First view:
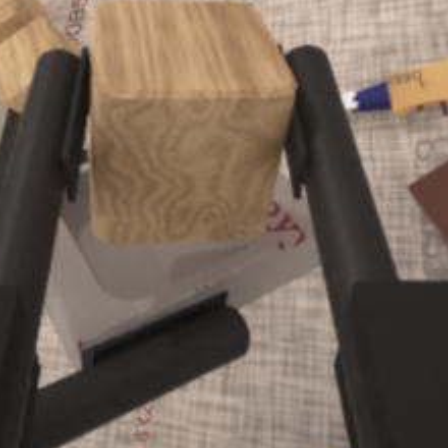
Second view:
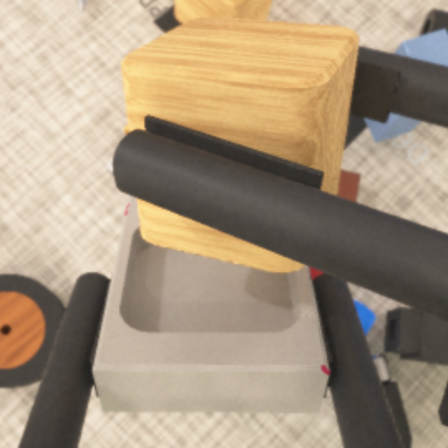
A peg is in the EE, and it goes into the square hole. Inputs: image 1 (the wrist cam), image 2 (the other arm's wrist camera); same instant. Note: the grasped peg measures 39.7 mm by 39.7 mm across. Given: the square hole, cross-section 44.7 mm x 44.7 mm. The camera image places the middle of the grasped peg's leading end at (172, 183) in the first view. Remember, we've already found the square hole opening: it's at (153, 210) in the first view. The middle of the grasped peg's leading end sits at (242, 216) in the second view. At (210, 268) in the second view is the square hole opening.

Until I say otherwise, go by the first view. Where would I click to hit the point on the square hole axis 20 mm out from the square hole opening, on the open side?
(153, 154)
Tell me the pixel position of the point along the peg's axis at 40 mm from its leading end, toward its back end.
(187, 41)
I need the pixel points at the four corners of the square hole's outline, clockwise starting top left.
(43, 186), (182, 134), (272, 236), (114, 312)
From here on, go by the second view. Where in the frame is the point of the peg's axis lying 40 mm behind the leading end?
(246, 44)
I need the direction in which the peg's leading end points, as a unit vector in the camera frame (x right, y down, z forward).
[0.02, 0.79, 0.61]
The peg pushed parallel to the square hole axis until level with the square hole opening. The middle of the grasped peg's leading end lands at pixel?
(240, 267)
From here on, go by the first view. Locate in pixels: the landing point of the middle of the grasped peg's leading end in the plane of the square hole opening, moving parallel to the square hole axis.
(170, 229)
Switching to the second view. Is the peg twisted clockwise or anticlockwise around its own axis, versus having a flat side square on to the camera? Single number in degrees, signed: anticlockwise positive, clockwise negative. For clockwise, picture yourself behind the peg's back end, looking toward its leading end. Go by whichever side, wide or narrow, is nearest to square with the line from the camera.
-19
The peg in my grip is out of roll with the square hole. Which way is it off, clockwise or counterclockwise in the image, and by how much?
Clockwise, by 23°.
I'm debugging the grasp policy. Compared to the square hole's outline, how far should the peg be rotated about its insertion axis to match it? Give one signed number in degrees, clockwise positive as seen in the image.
-23°
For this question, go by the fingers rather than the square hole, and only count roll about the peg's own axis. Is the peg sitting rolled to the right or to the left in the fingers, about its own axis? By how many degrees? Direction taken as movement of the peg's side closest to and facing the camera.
Right, 8°
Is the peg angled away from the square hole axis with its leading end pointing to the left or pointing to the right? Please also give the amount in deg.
Right, 1°
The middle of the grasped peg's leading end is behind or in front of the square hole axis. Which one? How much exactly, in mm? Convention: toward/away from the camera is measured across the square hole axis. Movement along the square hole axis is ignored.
Behind, 1.0 mm
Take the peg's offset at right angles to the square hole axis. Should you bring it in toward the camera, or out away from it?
In toward the camera
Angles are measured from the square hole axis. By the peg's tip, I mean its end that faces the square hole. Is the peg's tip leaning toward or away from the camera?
It's leaning toward the camera.
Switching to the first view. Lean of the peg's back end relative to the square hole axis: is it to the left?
No
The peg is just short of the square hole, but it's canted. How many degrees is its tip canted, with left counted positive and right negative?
+4°
